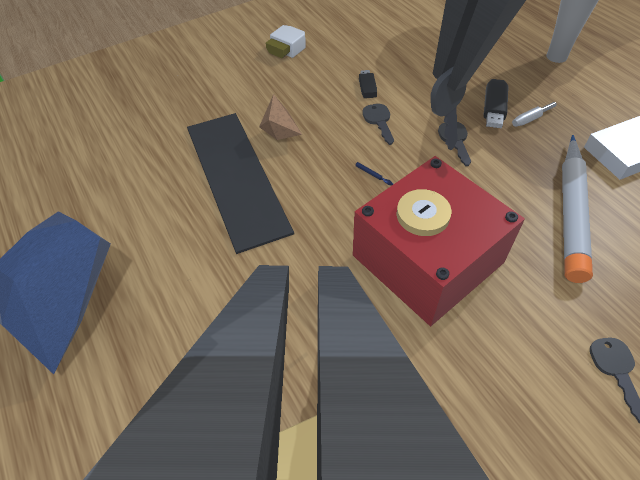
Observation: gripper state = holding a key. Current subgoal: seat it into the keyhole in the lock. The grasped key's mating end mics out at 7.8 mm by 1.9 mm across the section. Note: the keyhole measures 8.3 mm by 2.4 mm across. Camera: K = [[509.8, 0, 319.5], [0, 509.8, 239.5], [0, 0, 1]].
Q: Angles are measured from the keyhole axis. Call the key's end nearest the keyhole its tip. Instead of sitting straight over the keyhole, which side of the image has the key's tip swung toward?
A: Right
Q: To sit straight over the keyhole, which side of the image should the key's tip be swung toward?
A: Left
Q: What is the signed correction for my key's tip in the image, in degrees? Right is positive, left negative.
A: -11.2°
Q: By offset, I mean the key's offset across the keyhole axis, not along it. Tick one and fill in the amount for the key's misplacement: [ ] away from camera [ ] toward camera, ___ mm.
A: Away from camera, 13.1 mm
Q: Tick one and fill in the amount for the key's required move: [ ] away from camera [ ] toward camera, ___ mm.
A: Toward camera, 13.1 mm
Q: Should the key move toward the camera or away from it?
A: toward
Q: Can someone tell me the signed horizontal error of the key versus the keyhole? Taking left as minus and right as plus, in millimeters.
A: +6.6 mm
